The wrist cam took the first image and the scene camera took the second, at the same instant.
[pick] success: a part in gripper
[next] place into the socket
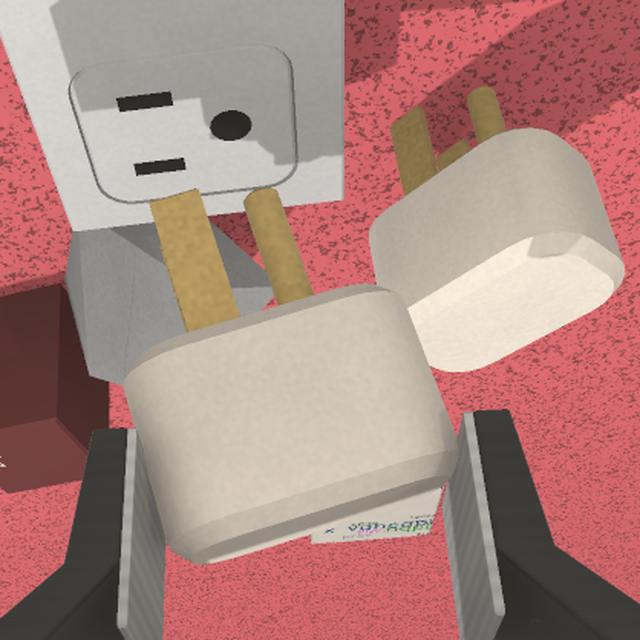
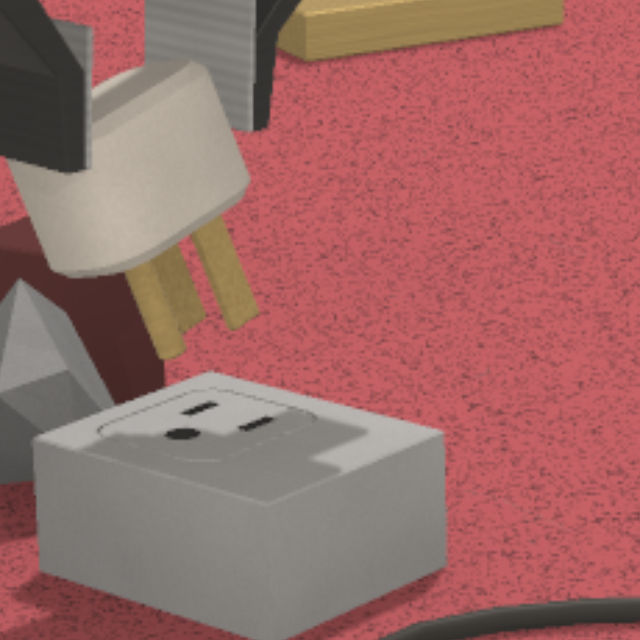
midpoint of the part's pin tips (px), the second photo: (197,338)
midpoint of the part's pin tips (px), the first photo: (216,207)
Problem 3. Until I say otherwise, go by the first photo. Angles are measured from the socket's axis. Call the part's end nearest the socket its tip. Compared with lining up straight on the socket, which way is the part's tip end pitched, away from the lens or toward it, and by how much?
Toward the lens, 13.8°
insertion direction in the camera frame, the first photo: [-0.06, -0.85, 0.52]
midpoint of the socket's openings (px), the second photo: (206,424)
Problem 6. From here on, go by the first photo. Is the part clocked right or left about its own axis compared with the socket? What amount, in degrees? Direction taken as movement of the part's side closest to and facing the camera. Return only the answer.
right, 1.0°
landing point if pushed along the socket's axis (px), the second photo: (201,431)
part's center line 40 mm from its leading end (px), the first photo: (313,502)
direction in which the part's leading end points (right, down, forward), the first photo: [-0.29, -0.91, 0.29]
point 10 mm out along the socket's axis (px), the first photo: (192,185)
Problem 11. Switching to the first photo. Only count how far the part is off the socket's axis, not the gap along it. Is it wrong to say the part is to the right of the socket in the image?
No
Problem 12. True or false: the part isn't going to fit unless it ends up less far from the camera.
False
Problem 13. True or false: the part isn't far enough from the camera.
True
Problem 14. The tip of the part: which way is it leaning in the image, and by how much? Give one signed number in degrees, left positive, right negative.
12.9°
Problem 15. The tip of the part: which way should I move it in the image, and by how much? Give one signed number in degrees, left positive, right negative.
-12.9°
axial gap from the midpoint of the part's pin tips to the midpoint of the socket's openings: 16 mm
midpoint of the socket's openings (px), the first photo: (189,131)
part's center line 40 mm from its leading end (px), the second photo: (107,114)
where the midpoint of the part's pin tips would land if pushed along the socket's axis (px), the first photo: (209,119)
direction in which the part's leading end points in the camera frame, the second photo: [0.37, 0.90, 0.23]
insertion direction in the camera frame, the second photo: [0.05, 0.96, 0.28]
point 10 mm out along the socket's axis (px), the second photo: (204,366)
